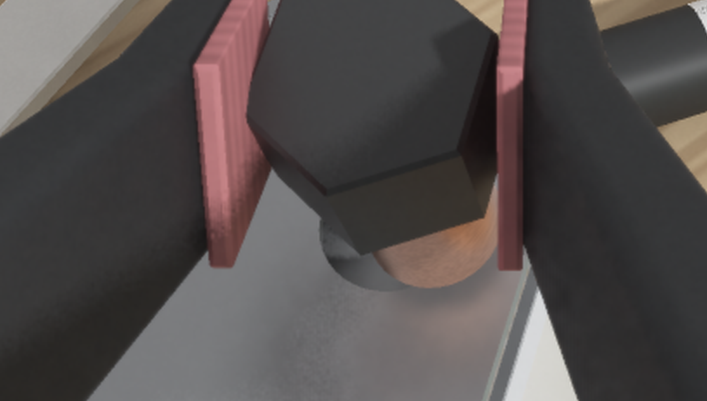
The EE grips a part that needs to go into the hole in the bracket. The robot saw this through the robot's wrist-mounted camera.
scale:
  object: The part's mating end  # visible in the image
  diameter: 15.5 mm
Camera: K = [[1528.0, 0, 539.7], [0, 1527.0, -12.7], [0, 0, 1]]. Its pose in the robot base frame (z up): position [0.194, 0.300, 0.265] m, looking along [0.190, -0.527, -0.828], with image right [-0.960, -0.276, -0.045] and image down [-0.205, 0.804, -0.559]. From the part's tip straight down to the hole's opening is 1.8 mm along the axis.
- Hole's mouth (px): (390,223)
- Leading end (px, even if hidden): (437,227)
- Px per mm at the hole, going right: 8.8
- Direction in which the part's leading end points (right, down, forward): [0.11, 0.50, 0.86]
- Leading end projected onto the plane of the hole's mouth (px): (438,234)
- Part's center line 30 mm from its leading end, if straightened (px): (406,95)
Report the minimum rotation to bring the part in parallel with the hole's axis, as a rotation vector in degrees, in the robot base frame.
[4, -2, 0]
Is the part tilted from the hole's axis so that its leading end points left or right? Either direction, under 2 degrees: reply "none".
Right
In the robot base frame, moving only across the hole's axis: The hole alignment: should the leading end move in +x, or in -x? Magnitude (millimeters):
+x, 6 mm
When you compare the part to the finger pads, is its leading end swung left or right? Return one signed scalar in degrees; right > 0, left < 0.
5.8
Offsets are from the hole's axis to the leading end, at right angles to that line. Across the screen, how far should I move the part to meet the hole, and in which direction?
5 mm to the left
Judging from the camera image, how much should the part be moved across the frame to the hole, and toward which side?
5 mm toward the left
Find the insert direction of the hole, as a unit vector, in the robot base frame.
[0.00, 0.00, -1.00]
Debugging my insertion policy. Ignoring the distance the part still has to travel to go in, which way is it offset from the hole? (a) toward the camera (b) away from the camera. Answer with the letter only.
a
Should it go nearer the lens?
No
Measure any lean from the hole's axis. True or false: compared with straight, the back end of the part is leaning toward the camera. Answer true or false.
true
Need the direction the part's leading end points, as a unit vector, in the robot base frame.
[-0.04, -0.08, -1.00]
